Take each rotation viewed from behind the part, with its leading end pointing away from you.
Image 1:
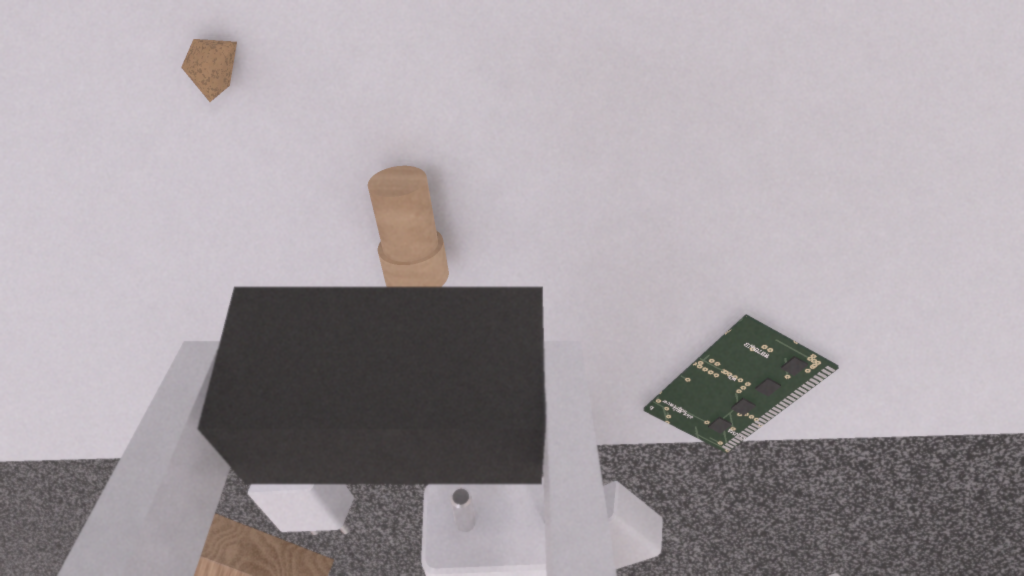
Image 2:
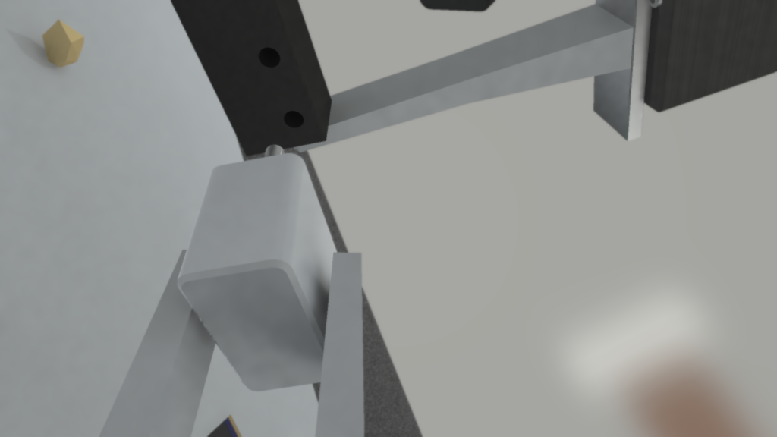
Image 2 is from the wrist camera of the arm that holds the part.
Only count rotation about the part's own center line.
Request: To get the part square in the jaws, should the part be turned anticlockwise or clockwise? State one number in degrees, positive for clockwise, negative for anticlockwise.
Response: 12
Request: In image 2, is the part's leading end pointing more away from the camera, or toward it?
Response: Away
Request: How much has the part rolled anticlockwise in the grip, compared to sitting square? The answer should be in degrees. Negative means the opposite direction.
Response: 12
